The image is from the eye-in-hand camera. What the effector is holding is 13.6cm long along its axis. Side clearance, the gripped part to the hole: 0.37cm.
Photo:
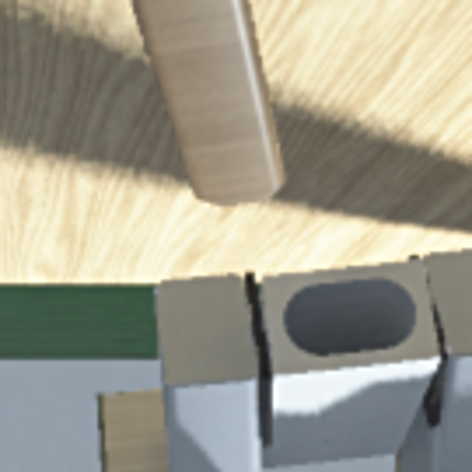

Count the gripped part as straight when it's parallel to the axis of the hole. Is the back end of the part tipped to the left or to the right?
left
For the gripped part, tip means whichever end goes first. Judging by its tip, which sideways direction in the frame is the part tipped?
Right
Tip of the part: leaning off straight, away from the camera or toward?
Away
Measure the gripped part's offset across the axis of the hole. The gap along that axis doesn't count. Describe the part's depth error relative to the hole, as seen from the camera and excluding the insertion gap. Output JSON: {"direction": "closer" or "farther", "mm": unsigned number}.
{"direction": "farther", "mm": 3.2}
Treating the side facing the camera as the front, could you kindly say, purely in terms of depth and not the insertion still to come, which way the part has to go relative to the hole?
Toward the front
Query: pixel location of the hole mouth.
(350, 316)
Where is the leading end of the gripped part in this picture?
(242, 196)
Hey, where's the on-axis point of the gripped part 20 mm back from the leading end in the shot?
(222, 123)
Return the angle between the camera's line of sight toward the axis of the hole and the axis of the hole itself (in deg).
22
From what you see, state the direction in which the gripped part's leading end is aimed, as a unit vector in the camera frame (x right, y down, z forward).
[0.19, 0.51, 0.84]
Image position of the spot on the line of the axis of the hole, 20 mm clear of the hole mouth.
(364, 261)
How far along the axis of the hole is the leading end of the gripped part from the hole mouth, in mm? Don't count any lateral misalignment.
27.1 mm
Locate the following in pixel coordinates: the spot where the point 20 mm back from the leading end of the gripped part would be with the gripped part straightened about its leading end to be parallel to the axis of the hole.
(246, 121)
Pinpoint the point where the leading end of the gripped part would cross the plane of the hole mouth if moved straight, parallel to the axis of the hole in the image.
(236, 278)
